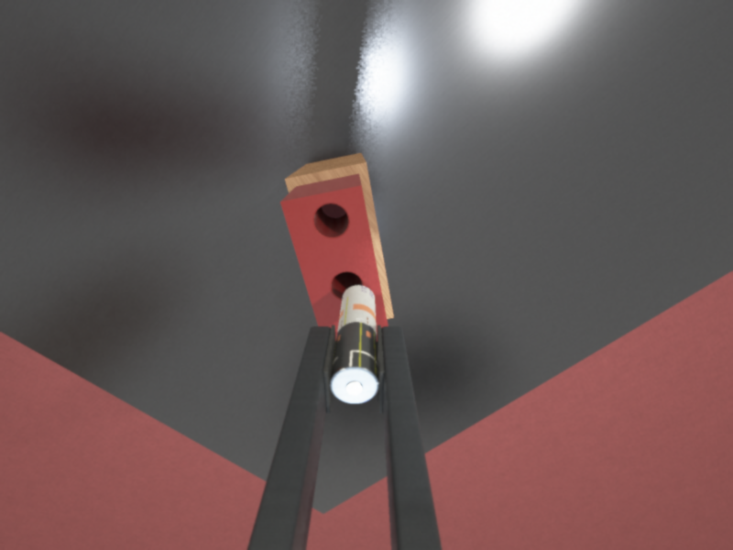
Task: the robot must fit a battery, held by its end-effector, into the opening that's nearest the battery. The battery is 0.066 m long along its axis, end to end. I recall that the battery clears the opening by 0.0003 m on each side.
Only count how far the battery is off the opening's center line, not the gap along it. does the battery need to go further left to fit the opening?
yes
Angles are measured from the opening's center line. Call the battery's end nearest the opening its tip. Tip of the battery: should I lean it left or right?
Left.
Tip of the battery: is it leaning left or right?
Right.
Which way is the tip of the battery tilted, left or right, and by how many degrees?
Right, 3 degrees
